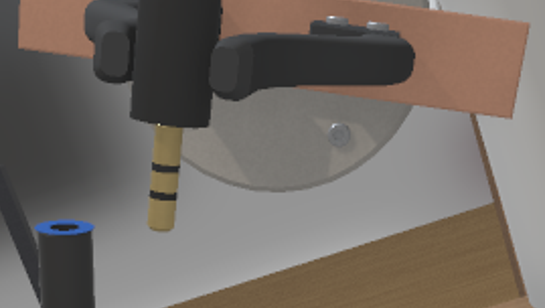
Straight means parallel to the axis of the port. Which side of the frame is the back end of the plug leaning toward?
Right
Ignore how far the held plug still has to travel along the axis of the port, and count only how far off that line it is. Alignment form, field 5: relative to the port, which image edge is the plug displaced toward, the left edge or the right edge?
Right edge
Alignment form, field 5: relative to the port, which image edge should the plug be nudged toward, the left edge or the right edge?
Left edge
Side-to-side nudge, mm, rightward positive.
-12.5 mm
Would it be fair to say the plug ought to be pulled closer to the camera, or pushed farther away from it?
pushed
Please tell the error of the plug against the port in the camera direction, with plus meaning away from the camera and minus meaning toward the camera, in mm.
-9.3 mm
